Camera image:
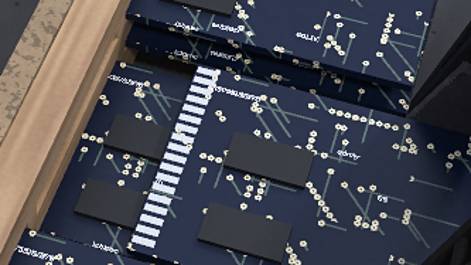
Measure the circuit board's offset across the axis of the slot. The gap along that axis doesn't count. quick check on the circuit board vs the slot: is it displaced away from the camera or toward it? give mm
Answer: away from the camera, 2 mm
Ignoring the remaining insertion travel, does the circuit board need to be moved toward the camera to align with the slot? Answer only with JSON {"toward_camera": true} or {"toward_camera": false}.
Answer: {"toward_camera": true}
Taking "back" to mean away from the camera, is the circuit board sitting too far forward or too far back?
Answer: too far back
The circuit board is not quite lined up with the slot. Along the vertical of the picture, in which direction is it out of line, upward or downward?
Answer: Downward
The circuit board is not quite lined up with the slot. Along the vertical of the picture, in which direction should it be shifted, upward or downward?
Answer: Upward
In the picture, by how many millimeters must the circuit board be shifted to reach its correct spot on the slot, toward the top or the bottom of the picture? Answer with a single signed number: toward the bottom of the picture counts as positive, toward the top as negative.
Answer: -2 mm
